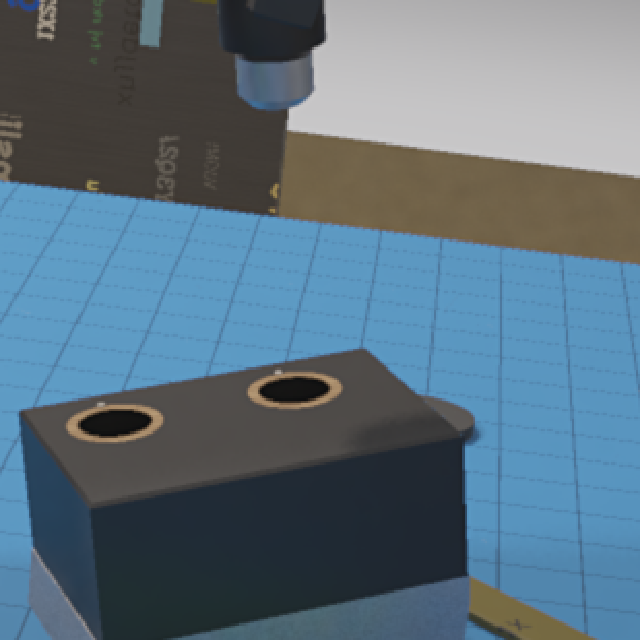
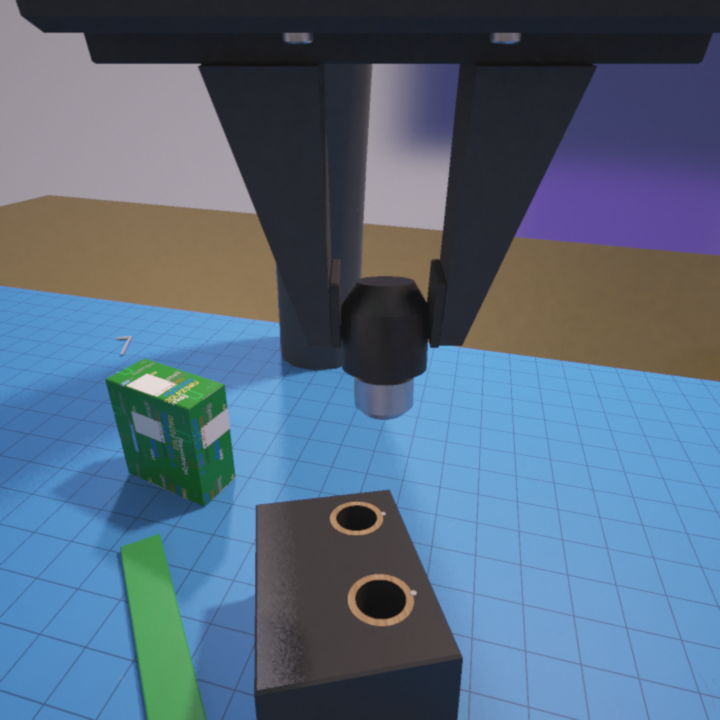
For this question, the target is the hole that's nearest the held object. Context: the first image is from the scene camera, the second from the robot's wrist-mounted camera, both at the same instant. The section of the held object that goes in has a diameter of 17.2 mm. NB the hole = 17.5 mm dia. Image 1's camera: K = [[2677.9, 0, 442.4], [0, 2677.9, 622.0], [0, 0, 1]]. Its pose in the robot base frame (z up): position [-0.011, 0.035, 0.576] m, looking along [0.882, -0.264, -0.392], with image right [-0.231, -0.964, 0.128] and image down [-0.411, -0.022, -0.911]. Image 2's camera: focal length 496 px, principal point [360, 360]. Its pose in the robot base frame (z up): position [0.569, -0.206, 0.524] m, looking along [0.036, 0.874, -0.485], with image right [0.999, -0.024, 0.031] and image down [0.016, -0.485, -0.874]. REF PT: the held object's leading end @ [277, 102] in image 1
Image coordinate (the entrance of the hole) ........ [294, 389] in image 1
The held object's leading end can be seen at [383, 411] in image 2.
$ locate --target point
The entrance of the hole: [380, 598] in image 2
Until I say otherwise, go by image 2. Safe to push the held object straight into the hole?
Yes. It's lined up and straight, so guide it straight in.

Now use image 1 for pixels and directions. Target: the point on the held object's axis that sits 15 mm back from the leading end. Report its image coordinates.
[273, 37]

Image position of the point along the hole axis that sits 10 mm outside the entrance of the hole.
[292, 350]

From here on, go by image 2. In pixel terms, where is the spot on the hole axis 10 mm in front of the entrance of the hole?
[381, 575]

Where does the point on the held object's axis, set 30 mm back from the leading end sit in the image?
[384, 310]

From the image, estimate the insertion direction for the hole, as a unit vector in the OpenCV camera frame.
[0.00, 0.94, 0.33]

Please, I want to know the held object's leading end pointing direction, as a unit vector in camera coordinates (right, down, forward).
[0.00, 0.95, 0.32]

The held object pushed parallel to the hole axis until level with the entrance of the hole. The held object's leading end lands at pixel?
[380, 598]

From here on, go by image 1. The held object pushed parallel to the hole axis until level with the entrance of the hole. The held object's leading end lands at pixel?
[294, 389]
